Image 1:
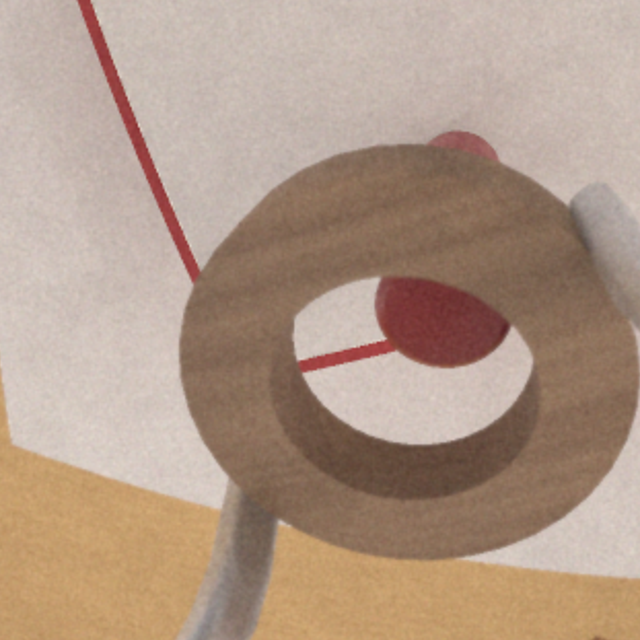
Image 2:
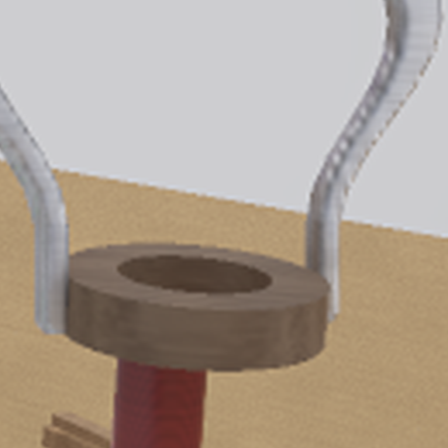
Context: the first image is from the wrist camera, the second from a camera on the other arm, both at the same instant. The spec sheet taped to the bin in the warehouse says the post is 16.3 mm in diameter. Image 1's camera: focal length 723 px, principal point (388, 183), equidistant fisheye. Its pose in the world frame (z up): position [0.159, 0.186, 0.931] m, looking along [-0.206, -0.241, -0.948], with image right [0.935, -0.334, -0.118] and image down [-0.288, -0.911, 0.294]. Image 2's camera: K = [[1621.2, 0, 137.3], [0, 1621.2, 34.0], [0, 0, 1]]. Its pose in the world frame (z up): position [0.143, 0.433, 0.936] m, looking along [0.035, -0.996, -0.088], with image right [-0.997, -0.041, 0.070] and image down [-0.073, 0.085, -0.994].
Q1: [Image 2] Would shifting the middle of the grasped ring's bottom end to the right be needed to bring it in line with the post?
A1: no
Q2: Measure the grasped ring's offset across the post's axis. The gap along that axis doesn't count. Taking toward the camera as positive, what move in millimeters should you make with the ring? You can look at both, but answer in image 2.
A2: 2.6 mm
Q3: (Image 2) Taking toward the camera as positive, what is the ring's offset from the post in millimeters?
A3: -2.6 mm
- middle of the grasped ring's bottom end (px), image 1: (412, 348)
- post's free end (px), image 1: (443, 313)
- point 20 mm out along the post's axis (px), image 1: (432, 415)
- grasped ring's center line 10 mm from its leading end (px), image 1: (403, 397)
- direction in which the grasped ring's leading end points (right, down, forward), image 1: [0.12, -0.30, 0.95]
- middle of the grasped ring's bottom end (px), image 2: (190, 331)
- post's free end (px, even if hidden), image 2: (164, 341)
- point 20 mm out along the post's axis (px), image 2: (172, 231)
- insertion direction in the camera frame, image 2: [-0.07, 0.99, 0.09]
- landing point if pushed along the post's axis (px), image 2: (189, 340)
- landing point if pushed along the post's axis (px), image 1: (413, 341)
